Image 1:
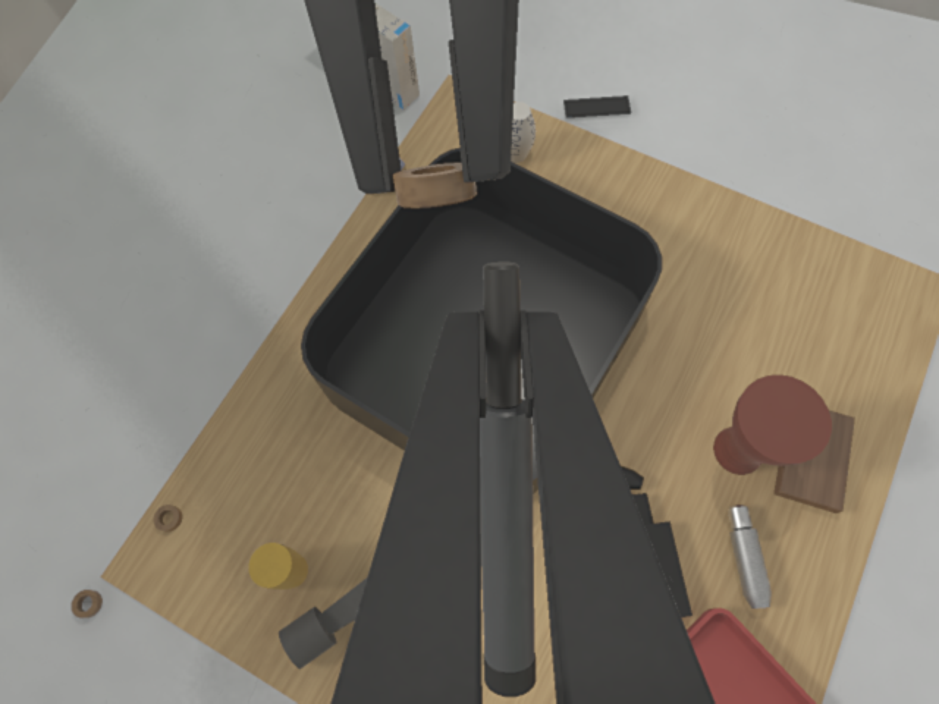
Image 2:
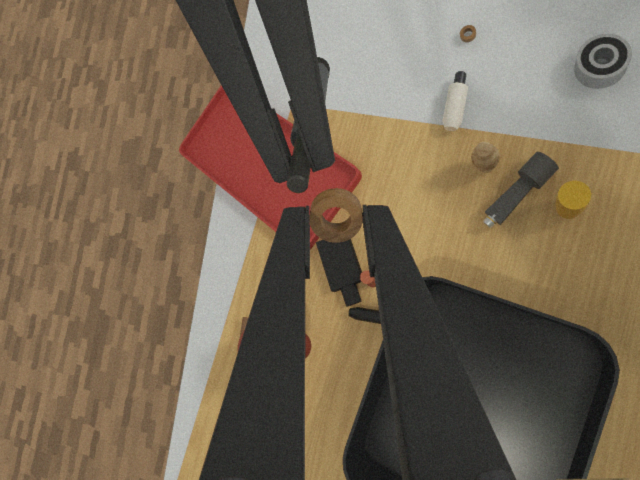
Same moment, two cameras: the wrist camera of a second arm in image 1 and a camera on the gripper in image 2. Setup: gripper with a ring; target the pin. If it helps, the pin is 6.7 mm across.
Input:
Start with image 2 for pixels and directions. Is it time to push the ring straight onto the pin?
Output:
No. Swing the ring's tail end 9° away from the camera, pivoting on its leading end. Shift the ring 0.012 m left and 0.001 m away from the camera. Then slide it straight on.
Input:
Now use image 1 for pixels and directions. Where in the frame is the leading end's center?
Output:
(437, 199)
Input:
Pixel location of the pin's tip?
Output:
(501, 264)
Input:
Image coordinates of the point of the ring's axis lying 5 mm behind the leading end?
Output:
(433, 172)
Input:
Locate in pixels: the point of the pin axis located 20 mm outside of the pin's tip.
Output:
(498, 150)
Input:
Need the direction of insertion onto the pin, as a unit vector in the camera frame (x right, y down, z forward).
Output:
[0.03, 0.97, 0.24]
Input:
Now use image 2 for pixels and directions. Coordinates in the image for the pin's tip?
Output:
(297, 185)
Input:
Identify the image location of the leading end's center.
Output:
(336, 210)
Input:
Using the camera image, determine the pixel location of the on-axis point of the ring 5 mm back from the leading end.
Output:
(335, 219)
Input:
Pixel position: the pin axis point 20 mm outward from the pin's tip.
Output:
(289, 228)
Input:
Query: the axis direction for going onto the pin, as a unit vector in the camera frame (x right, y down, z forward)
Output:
[0.06, -0.66, 0.75]
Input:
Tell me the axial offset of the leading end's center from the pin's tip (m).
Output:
0.012
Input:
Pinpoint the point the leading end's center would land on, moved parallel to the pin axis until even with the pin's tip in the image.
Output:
(337, 186)
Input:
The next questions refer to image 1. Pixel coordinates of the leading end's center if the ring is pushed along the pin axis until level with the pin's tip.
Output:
(439, 262)
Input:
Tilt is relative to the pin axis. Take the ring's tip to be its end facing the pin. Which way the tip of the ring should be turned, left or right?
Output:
It should be turned to the left.
